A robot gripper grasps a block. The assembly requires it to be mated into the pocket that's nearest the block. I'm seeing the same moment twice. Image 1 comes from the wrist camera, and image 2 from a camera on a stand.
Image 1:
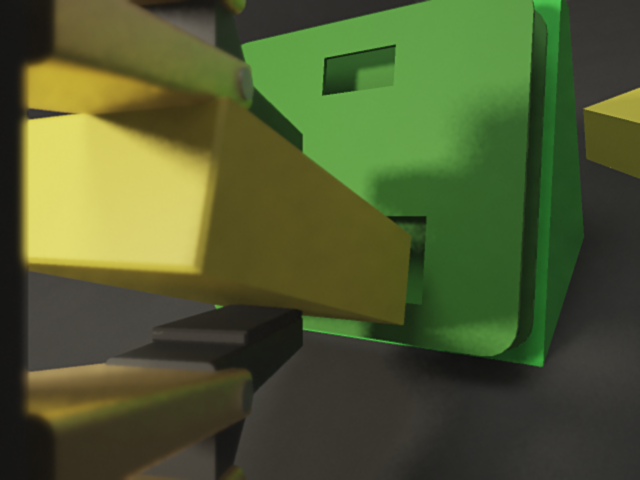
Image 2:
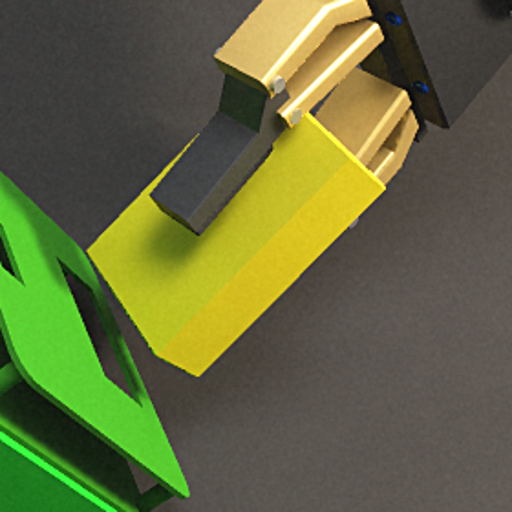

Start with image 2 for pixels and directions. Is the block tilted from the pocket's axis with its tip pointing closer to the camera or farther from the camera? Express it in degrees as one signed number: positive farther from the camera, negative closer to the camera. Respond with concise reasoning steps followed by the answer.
If it were straight, the block would be seen about 79° from end-on
It's seen about 77° from end-on
Its rear end leans 79 - 77 = 2° closer to the camera, so its tip points farther from the camera
Final answer: 2
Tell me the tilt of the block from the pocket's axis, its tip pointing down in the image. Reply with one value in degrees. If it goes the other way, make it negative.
11
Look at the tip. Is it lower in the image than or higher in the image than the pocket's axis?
Lower
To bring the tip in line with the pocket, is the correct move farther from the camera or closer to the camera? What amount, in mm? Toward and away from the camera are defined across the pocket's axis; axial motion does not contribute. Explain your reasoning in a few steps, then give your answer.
Image 2: tip at x=139, y=313, pocket at x=98, y=329
Image 1: tip at x=323, y=275, pocket at x=346, y=255
Let g be the gap along the axis, d the offset away from image 2's camera, and s the offset downward in image 2
s ≈ 2.7 mm
In image 2 it looks 12.7 mm out along the axis: 0.97 g + 0.23 d = 12.7
In image 1 it looks 5.5 mm across the axis (down is positive): 0.78 d + 0.63 s = 5.5
Solving: g = 11.9 mm, d = 4.9 mm
Final answer: 4.9 mm closer
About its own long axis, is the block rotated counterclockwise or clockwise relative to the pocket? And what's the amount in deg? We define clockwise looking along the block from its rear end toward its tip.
2° counterclockwise
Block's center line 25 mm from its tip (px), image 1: x=274, y=257
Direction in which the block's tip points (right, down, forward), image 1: [0.44, 0.22, 0.87]
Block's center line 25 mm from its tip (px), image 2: x=197, y=254
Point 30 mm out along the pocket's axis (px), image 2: x=181, y=273
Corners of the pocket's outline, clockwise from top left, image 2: x=55, y=255, x=92, y=289, x=143, y=408, x=105, y=376
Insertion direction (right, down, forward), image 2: [-0.81, 0.57, 0.11]
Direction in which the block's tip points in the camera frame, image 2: [-0.68, 0.72, 0.11]
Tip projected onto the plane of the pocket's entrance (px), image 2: x=106, y=335
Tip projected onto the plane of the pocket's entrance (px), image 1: x=347, y=275
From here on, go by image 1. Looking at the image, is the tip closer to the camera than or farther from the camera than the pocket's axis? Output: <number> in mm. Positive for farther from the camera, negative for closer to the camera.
-0.7
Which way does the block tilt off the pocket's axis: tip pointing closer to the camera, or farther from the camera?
Farther
